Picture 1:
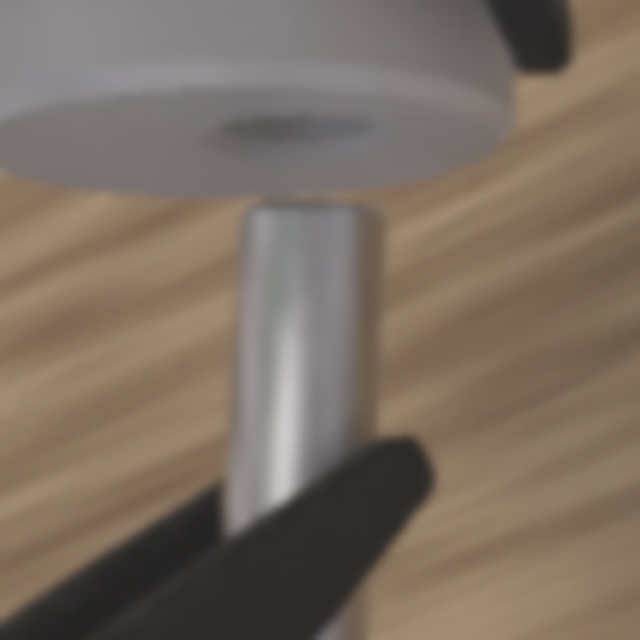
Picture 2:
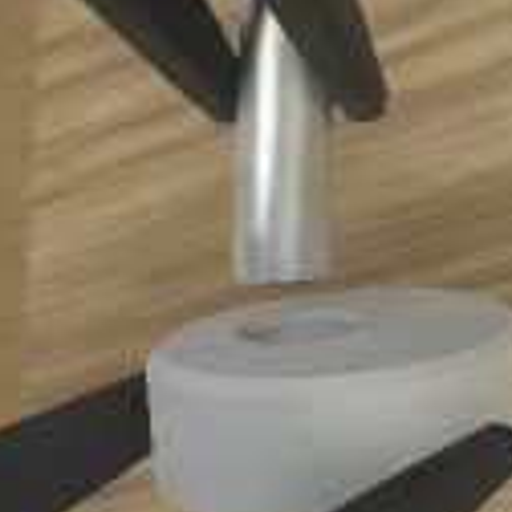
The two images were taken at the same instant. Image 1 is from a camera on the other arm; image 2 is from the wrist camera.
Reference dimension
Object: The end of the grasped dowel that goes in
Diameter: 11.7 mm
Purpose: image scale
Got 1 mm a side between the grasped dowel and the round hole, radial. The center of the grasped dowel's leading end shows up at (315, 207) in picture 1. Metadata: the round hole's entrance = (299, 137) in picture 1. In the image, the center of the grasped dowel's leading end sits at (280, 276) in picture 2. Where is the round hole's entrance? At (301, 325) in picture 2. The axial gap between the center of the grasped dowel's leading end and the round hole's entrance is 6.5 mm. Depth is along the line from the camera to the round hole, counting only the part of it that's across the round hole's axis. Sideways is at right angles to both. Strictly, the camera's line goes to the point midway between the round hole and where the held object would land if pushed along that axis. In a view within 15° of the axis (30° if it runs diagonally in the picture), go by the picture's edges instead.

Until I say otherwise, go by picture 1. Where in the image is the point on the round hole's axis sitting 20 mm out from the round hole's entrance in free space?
(301, 373)

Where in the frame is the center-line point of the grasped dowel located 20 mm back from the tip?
(301, 452)

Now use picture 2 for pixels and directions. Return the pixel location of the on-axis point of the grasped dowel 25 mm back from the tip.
(287, 81)

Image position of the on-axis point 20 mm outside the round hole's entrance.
(292, 171)

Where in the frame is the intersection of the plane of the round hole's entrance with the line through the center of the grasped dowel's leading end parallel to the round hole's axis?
(283, 325)

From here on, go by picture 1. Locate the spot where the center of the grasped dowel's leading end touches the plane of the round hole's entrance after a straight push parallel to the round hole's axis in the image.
(314, 132)

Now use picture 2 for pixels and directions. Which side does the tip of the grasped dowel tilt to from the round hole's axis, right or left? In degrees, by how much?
Left, 5°

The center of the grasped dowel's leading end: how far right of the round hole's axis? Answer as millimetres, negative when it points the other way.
-2

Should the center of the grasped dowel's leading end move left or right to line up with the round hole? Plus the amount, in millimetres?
Right, 2 mm

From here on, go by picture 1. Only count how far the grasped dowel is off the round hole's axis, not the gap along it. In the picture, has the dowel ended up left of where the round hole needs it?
No
